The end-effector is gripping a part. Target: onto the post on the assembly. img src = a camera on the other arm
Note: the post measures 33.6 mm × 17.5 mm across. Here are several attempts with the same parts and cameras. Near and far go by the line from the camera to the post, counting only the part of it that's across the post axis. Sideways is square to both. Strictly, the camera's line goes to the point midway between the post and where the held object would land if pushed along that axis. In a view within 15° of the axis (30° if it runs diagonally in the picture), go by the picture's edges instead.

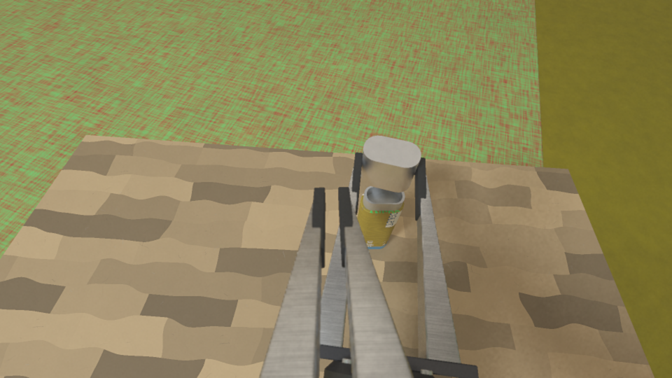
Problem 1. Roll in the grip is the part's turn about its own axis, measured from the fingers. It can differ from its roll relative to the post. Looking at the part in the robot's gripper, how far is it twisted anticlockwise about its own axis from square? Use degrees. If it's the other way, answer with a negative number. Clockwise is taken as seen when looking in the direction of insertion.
-10

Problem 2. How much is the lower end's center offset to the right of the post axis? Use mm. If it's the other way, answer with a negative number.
-3.1

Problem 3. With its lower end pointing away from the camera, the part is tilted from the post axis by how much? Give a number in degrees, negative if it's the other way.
2

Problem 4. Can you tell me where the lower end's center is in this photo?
[385, 177]

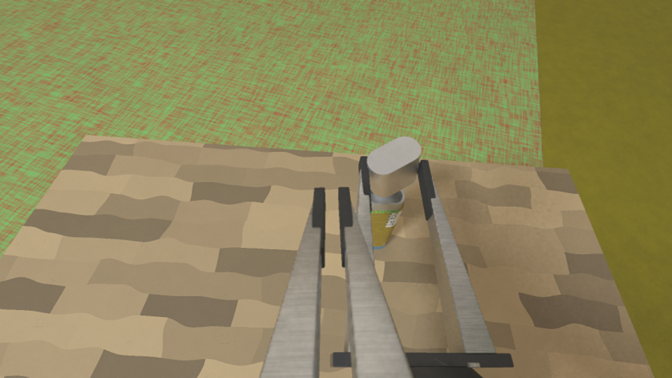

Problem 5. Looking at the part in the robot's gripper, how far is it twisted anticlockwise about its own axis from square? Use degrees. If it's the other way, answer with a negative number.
28

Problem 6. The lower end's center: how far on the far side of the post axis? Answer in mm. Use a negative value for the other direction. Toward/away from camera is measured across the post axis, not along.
1.7

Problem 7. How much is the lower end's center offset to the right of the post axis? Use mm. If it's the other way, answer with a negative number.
2.6

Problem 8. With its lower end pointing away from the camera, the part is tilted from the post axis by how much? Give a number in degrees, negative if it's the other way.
5

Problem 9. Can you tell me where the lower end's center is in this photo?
[393, 179]

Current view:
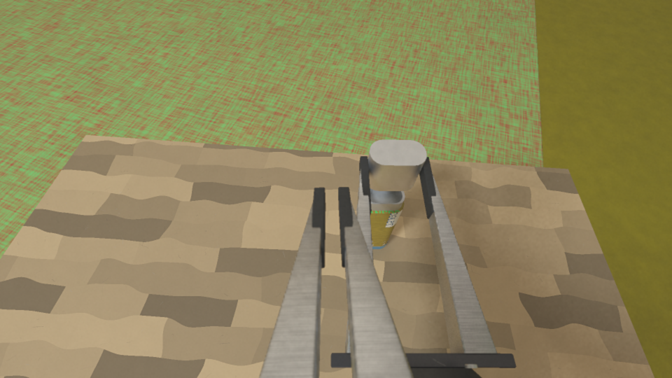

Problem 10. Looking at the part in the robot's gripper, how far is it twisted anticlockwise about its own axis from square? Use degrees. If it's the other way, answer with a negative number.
0

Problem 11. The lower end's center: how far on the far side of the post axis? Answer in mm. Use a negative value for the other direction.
0.0

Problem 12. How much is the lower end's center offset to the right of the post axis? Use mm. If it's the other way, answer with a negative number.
0.0

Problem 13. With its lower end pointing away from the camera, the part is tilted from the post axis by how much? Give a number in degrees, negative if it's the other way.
0

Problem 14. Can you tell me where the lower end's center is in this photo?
[389, 179]

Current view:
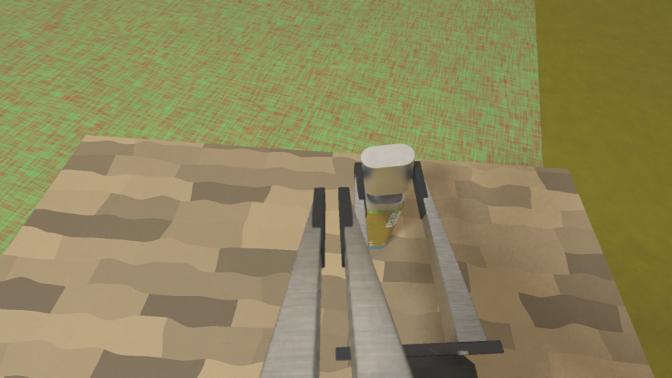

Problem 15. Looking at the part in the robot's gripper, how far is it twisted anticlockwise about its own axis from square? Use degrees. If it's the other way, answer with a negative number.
0

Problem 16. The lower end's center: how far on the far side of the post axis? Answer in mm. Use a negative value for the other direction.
2.3

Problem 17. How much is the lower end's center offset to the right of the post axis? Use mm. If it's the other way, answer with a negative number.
-1.0

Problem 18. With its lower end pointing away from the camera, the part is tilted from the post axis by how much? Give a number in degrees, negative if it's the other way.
-4

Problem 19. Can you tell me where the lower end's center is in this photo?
[386, 184]

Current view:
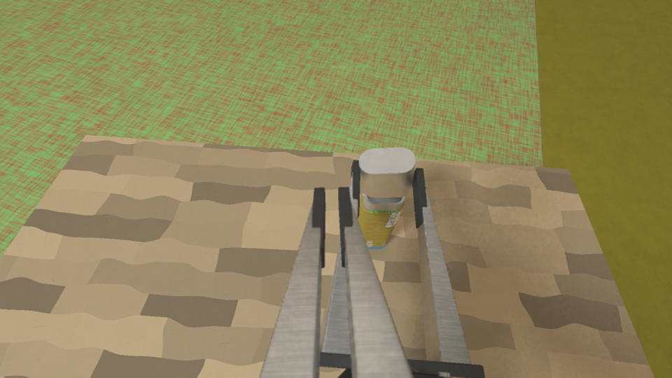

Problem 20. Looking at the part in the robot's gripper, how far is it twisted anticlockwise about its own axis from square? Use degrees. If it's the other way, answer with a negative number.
0

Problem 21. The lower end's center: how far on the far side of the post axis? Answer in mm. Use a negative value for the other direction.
-2.6

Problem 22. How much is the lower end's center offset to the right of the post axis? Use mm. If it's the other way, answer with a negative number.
-0.2

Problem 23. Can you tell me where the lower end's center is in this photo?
[387, 185]

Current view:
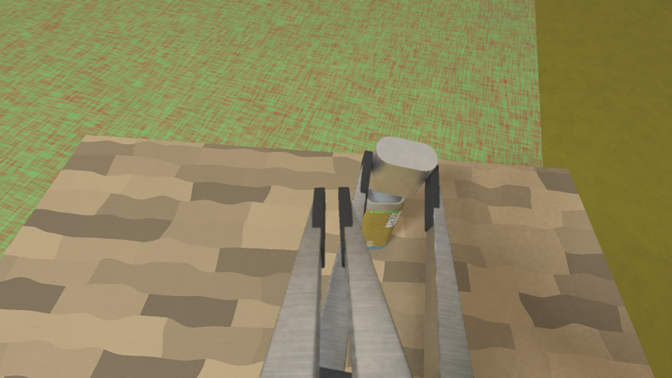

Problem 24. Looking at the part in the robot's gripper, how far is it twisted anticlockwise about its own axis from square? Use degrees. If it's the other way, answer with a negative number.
0

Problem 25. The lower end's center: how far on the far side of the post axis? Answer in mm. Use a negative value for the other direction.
-11.7

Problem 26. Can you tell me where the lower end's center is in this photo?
[391, 181]

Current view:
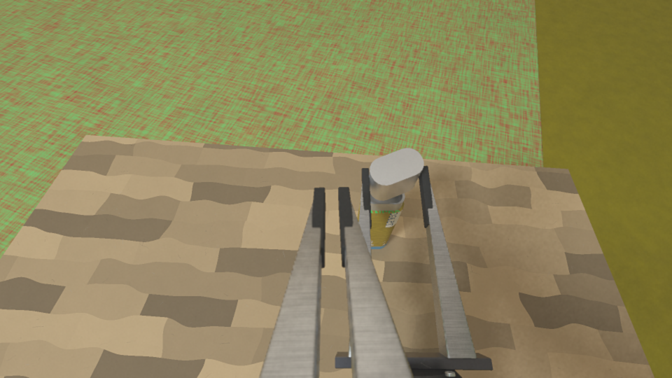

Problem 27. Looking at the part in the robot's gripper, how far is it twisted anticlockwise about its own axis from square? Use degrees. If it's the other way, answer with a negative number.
21

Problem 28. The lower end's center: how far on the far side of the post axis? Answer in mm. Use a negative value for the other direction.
2.8

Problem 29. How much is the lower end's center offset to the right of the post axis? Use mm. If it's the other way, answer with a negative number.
2.8

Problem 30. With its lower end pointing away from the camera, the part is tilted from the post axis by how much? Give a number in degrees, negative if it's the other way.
12

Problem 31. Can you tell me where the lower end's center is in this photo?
[391, 183]

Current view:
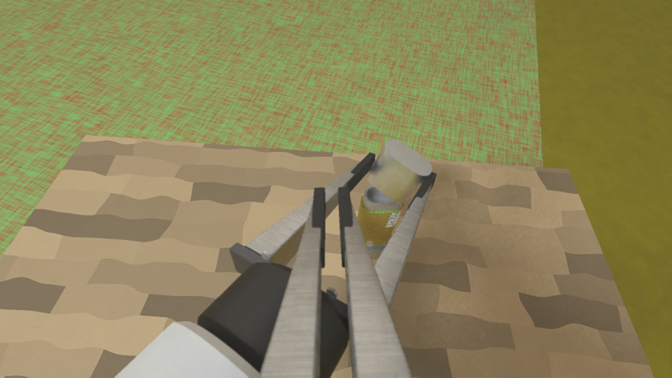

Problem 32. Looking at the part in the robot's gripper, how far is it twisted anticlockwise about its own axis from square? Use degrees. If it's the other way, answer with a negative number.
0

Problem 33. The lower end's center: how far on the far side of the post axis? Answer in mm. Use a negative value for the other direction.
-0.1

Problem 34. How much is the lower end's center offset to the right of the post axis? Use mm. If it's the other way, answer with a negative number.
0.3

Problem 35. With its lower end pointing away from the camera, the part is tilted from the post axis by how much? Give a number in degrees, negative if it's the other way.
-14

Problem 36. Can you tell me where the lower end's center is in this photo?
[387, 185]
